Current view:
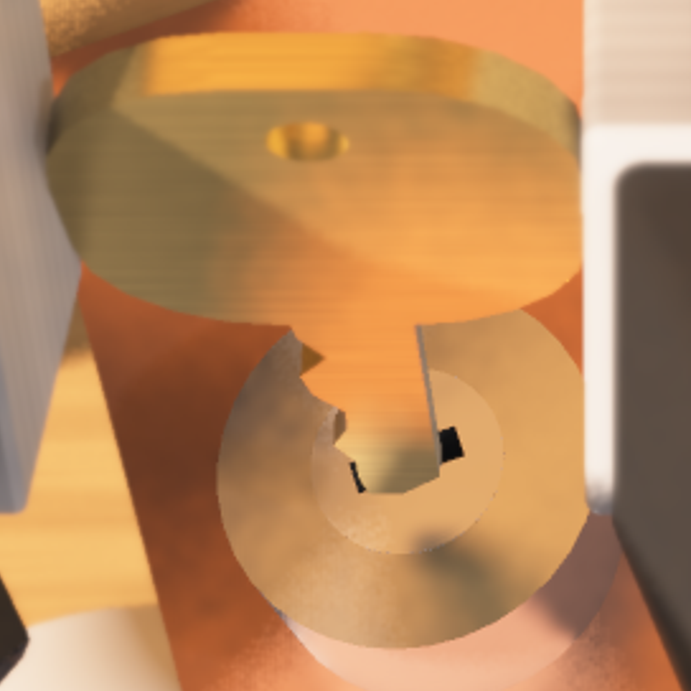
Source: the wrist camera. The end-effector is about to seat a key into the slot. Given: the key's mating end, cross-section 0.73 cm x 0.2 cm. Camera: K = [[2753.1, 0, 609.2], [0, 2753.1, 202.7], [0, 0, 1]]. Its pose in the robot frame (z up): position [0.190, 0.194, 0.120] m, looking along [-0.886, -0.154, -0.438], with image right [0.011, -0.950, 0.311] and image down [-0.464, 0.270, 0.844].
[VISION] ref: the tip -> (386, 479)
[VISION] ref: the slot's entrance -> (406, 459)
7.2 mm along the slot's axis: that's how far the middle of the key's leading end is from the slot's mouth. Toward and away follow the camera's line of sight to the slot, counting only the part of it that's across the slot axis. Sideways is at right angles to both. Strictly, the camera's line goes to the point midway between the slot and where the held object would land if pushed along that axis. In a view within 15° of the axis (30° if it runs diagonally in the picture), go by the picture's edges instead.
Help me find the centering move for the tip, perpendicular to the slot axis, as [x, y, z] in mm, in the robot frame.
[0.1, -1.0, -3.8]
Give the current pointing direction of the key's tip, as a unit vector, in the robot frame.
[-1.00, -0.02, -0.01]
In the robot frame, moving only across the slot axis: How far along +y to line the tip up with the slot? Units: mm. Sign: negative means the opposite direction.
-1.0
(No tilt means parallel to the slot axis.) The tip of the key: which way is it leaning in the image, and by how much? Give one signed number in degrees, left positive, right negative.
7°
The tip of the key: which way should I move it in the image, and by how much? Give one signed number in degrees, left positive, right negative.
-7°
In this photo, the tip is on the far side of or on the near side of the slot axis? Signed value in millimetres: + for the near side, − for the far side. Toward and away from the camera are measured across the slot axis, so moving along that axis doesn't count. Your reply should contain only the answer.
3.5
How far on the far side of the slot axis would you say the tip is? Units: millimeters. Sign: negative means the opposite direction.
-3.5
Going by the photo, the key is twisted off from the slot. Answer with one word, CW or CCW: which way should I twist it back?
CCW
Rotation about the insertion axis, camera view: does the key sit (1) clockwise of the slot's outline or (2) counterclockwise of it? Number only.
1
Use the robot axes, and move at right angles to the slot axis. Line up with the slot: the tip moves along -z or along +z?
-z
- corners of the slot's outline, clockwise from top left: (349, 463), (455, 425), (465, 456), (358, 494)
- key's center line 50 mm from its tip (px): (306, 106)
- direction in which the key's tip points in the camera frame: [0.01, 0.45, 0.89]
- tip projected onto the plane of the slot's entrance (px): (408, 514)
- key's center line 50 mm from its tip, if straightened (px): (179, 137)
